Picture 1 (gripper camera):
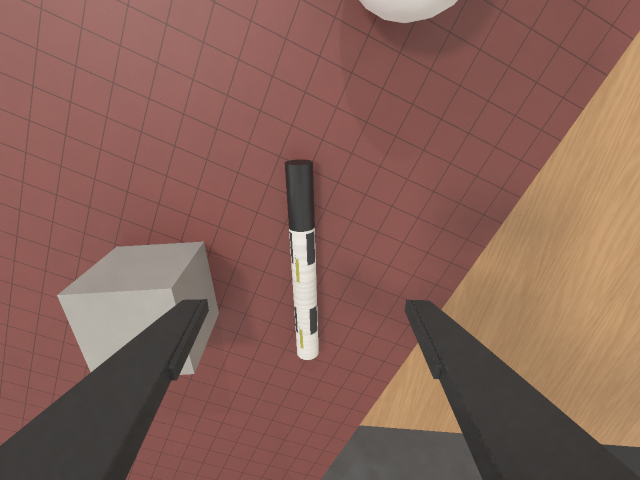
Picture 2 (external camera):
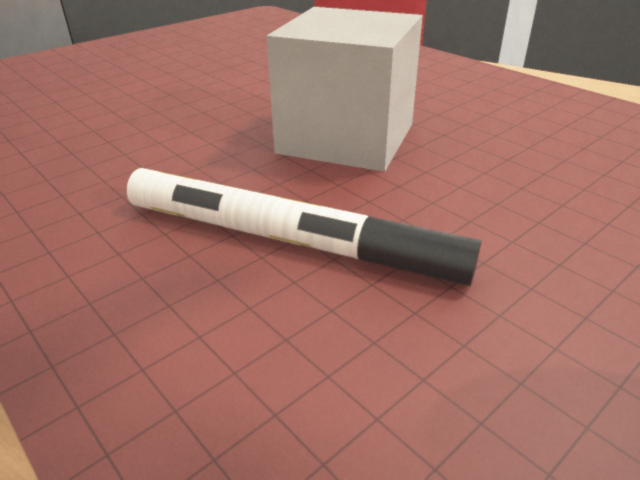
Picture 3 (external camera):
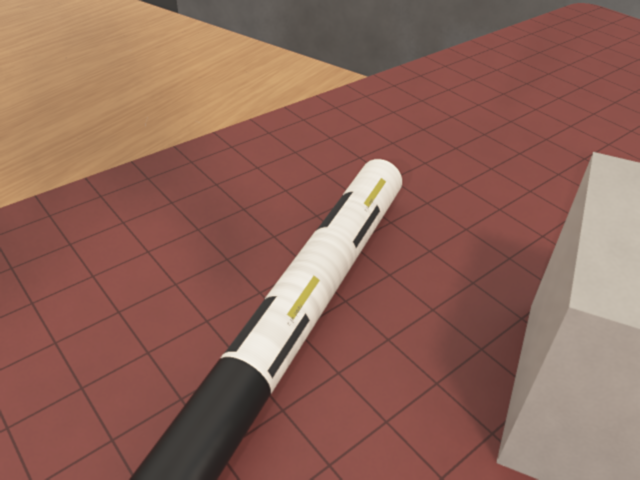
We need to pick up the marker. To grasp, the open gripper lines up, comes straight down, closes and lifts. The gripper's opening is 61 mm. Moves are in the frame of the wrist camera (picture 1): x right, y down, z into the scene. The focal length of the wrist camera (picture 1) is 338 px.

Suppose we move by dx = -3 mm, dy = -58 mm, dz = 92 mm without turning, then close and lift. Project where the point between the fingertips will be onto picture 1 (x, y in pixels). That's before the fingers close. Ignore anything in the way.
(307, 175)

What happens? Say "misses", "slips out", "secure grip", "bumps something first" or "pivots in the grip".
secure grip

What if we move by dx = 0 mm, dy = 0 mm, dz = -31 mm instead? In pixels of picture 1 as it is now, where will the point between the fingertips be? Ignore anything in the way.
(302, 331)

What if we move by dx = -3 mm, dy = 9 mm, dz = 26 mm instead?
(302, 315)

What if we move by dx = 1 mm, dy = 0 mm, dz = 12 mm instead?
(310, 298)

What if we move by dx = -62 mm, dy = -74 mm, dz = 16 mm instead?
(135, 88)
